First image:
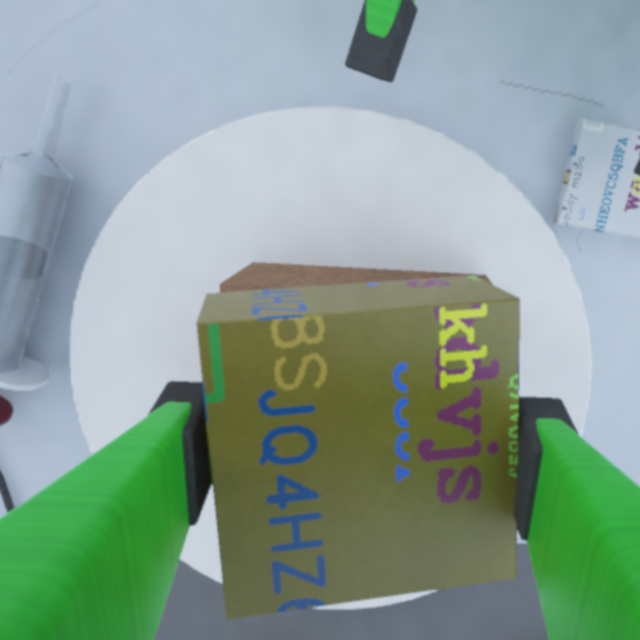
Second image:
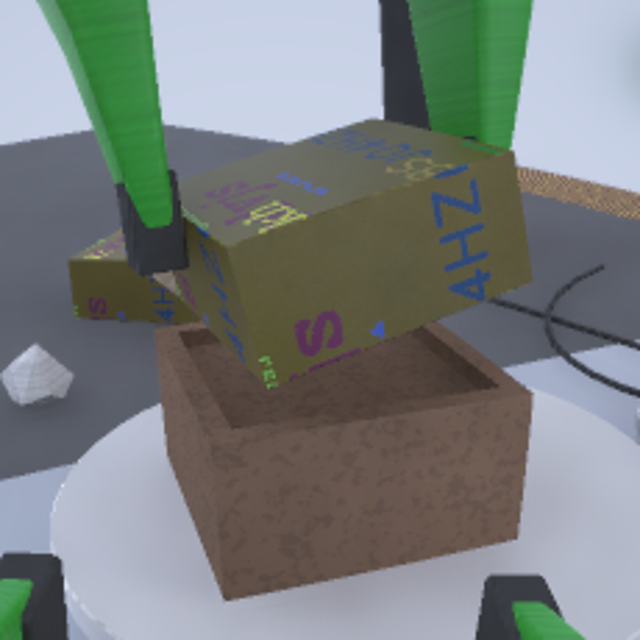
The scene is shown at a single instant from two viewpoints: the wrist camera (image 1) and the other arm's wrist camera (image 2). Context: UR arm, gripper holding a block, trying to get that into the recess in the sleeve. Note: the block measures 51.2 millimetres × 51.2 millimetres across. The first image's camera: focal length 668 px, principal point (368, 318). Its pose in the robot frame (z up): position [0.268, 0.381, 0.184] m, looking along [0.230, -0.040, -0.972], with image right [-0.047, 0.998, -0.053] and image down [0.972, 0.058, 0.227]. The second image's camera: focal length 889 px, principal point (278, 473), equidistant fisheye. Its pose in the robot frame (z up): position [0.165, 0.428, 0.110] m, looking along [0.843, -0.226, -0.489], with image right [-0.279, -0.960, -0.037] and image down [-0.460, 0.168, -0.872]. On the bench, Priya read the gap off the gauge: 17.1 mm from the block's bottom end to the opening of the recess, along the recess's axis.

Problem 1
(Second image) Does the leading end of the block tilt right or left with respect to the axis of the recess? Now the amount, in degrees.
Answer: 11.6° right
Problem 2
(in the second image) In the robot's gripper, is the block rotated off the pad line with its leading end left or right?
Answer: right
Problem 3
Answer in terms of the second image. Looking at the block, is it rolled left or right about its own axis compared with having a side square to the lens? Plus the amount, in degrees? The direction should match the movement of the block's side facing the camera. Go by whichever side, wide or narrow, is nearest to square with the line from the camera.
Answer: 20.5° right
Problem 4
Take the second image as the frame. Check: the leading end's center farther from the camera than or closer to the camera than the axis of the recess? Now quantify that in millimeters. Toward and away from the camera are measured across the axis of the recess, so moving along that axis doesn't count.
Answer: 9.5 mm closer
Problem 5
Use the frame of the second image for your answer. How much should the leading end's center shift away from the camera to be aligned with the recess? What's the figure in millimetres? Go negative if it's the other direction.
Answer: 9.5
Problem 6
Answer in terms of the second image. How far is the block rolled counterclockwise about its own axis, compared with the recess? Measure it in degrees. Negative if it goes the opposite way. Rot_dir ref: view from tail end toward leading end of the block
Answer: 5.0
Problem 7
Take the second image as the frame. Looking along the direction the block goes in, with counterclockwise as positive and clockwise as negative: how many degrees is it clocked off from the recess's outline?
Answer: 5.0°
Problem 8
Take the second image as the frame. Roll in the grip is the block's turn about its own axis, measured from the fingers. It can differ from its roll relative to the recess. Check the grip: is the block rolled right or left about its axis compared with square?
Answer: right
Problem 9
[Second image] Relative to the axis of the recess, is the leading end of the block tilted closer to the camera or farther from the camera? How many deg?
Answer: 5.0° farther
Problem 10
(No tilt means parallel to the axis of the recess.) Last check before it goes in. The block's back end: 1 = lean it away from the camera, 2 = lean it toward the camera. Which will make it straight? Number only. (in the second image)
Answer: 1
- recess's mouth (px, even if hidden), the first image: (354, 425)
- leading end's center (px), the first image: (350, 410)
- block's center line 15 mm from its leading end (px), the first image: (361, 440)
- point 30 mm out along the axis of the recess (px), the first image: (343, 487)
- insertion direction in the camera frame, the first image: [0.05, -0.23, 0.97]
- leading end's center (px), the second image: (342, 290)
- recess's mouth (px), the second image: (326, 356)
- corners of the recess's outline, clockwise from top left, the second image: (177, 332), (393, 304), (500, 387), (231, 429)
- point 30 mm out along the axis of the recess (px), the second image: (323, 213)
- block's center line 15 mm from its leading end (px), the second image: (325, 217)
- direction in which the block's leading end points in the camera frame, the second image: [0.24, 0.81, 0.54]
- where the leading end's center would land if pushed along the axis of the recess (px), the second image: (343, 373)
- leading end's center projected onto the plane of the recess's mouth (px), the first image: (356, 382)
